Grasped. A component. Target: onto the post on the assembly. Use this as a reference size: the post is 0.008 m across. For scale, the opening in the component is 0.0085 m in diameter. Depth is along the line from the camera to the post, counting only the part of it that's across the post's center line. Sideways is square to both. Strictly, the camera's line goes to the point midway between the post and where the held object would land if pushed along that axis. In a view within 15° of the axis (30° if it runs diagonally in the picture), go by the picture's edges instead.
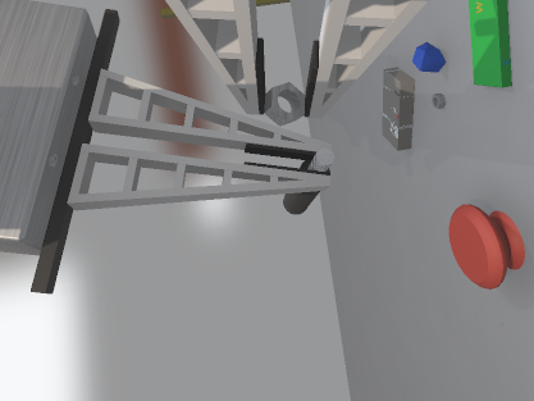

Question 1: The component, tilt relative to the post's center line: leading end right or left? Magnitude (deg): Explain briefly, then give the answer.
Leading end at x=280, y=107
10 mm back along its center line: x=292, y=97
If it were straight, that would be at x=283, y=95
The difference has a component of 8.9 px right
At about 2.93 px/mm, that's 8.9 / 2.93 = 3.0 mm
Its tail end leans asin(3.0 / 10) = 17° that way, so its leading end points left
=> 17 deg left
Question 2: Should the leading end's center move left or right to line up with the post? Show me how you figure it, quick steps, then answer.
Leading end at x=280, y=107, post at x=325, y=156
Gap along the axis ≈ 31.5 mm
Pushed straight on, it lands at x=271, y=138
Its miss has a component of 56.3 px left
Scale that way ≈ 2.39 px/mm
Offset = 56.3 / 2.39 = 23.6 mm
=> right
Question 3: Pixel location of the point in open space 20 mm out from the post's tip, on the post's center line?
x=336, y=139
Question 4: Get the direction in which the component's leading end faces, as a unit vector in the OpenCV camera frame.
[-0.39, 0.32, 0.86]
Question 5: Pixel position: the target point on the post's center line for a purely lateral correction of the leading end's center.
x=343, y=128
